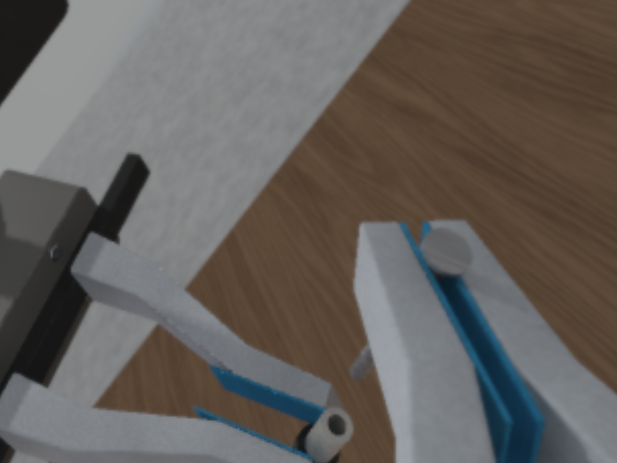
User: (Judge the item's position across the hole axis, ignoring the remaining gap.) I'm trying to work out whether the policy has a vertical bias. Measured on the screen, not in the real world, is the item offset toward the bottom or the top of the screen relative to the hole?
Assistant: Top
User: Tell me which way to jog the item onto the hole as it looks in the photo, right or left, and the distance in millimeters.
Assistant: Right, 1.1 millimeters
